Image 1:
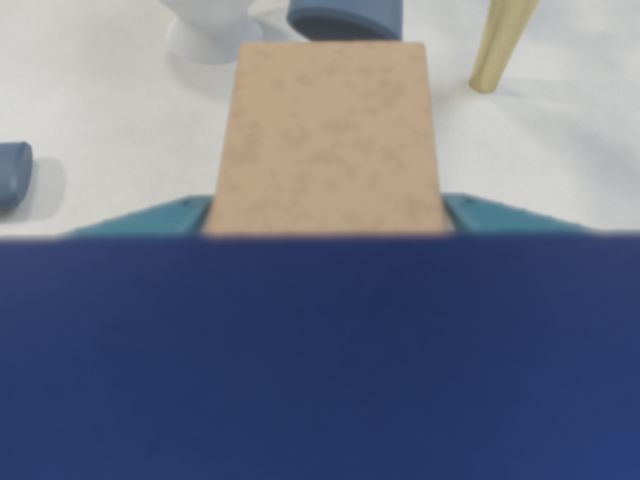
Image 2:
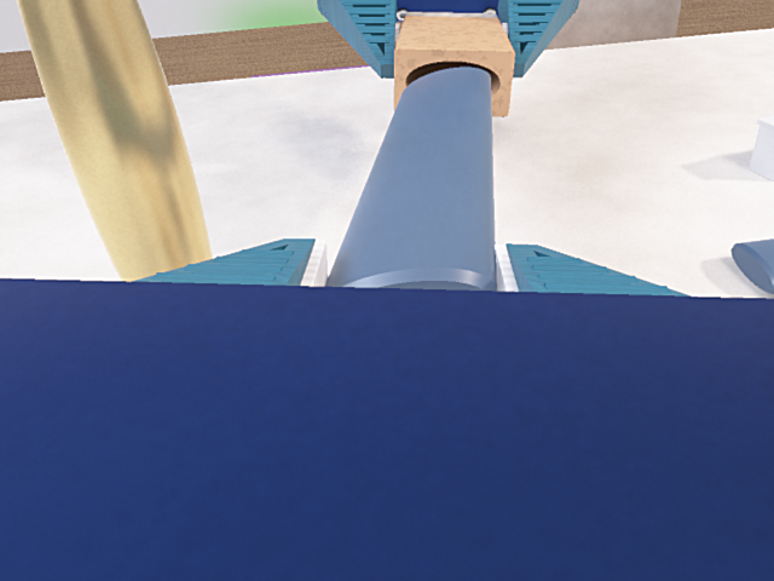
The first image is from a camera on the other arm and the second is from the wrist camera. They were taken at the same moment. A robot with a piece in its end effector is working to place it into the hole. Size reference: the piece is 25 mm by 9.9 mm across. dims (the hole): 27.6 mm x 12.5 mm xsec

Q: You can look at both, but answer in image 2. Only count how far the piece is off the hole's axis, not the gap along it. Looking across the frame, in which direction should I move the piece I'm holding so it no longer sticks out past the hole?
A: To the right.

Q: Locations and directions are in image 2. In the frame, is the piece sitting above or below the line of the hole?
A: Above

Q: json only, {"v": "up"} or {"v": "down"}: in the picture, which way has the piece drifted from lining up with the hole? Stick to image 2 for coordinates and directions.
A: {"v": "up"}

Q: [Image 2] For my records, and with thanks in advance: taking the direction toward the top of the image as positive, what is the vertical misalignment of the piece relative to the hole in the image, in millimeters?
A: +1.6 mm

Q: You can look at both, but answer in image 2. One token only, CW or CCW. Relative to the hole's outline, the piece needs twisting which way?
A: CW

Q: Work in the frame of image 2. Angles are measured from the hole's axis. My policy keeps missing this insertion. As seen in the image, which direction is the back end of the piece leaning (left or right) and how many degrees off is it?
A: Left, 3.4 degrees

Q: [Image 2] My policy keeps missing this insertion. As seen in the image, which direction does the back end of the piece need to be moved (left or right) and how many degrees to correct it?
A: Right, 3.4 degrees

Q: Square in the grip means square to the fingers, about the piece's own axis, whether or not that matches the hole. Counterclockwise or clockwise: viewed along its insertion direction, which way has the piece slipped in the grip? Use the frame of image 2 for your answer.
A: It has slipped counterclockwise in the grip.

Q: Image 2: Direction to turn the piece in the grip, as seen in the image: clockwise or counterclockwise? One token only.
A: clockwise
